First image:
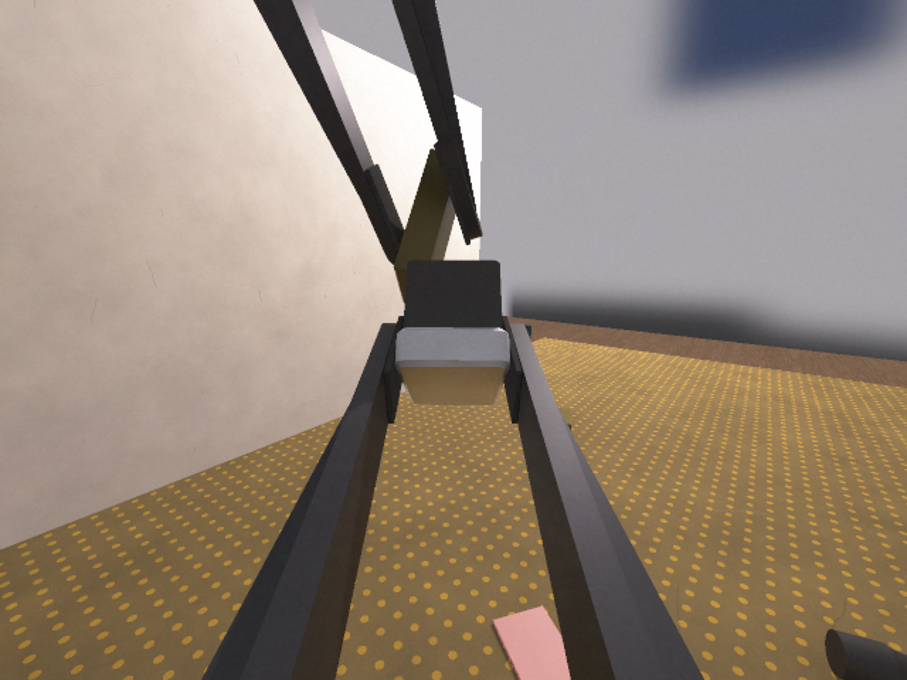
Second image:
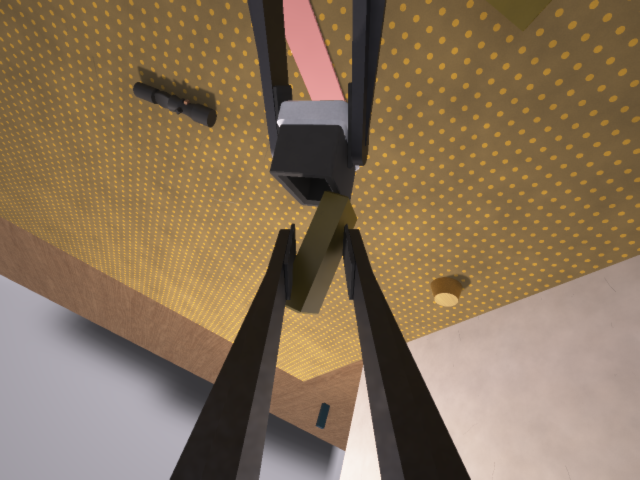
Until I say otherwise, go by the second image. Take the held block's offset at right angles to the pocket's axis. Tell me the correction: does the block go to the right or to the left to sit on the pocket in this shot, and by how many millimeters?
To the left, 13.4 millimeters
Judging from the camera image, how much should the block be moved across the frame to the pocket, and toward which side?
13.4 mm toward the left
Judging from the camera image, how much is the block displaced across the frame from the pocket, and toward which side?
13.4 mm toward the right
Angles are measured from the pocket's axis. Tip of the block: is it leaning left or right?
Right.
